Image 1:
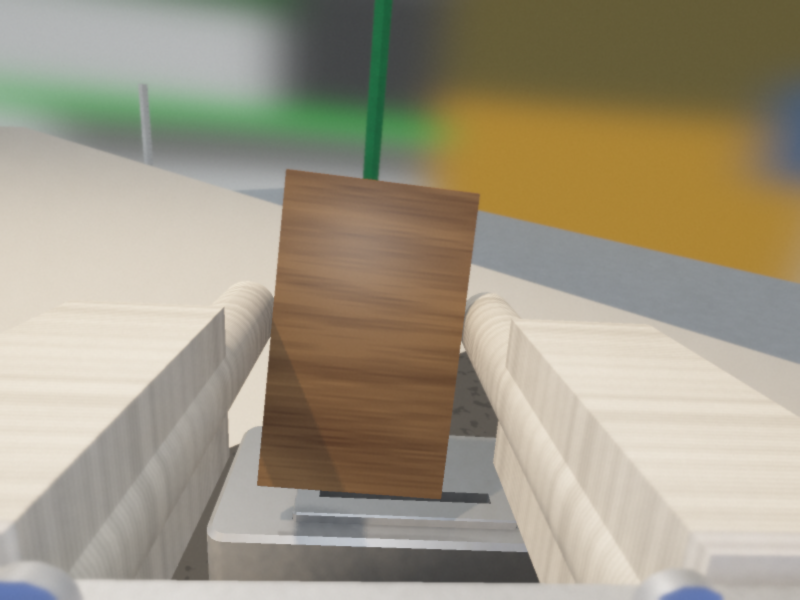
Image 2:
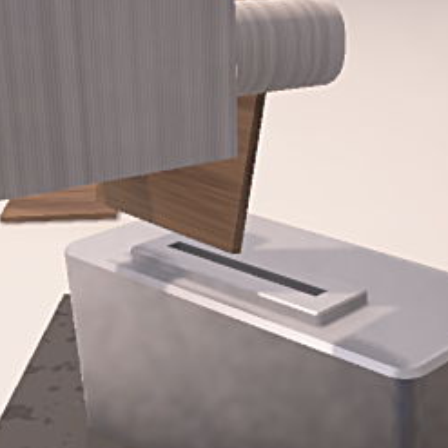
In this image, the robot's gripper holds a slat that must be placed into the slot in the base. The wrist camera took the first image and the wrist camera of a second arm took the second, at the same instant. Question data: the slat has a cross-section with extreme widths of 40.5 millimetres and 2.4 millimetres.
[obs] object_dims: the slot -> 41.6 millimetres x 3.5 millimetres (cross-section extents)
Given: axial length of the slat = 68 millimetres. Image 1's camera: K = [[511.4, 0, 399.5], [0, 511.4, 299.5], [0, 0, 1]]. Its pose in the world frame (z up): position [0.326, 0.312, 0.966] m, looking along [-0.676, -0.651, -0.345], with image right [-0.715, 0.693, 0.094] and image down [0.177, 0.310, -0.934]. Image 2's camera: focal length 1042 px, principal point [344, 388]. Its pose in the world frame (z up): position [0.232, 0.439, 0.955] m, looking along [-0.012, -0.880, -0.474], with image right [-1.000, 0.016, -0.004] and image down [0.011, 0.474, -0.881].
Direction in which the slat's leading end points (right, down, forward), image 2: [-0.19, 0.93, 0.31]
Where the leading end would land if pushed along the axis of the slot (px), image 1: [348, 517]
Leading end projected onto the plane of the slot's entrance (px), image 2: [167, 262]
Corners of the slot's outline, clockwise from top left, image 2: [166, 245], [179, 241], [328, 291], [315, 296]
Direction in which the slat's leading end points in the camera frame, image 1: [-0.11, 0.99, 0.09]
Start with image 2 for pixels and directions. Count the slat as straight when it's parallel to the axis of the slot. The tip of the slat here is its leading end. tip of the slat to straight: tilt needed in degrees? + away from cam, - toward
+8°
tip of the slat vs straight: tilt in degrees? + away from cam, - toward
-8°
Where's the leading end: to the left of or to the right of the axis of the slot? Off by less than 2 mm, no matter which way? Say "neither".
Left
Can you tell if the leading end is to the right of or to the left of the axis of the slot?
Left
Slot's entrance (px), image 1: [405, 495]
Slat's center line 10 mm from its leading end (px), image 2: [170, 176]
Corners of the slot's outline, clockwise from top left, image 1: [320, 486], [488, 493], [491, 503], [319, 496]
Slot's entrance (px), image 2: [243, 267]
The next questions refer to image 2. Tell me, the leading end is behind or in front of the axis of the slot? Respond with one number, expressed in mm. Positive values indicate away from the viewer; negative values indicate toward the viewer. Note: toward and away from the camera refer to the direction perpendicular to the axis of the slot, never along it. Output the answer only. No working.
5.0
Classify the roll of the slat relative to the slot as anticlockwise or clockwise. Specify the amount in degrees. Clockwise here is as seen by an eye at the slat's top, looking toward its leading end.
0°
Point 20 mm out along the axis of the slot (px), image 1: [414, 425]
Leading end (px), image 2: [164, 226]
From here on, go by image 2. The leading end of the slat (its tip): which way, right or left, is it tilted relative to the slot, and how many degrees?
Left, 12°
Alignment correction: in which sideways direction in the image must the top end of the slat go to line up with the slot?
Left
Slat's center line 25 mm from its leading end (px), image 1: [362, 380]
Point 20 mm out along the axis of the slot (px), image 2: [237, 167]
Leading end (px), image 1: [350, 490]
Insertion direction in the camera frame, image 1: [-0.09, 0.93, 0.34]
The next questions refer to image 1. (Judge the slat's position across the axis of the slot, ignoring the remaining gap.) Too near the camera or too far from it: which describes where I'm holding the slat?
Too near the camera.
